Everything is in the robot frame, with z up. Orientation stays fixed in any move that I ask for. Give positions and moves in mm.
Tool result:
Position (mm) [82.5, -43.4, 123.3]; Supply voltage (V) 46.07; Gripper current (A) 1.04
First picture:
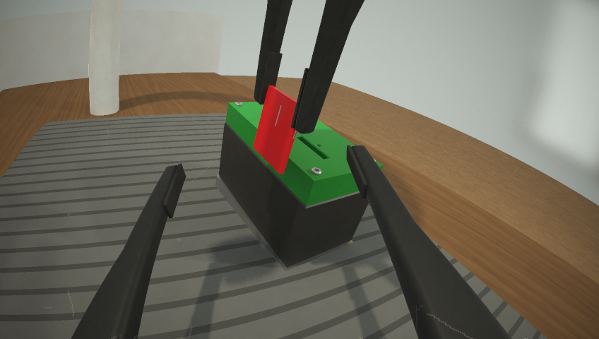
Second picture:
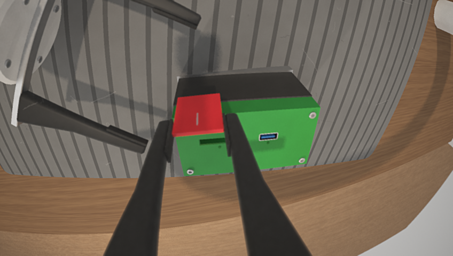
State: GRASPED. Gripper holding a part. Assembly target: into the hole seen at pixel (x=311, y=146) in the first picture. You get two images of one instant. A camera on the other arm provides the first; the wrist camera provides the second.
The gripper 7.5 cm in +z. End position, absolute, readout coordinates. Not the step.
[82.5, -43.4, 198.3]
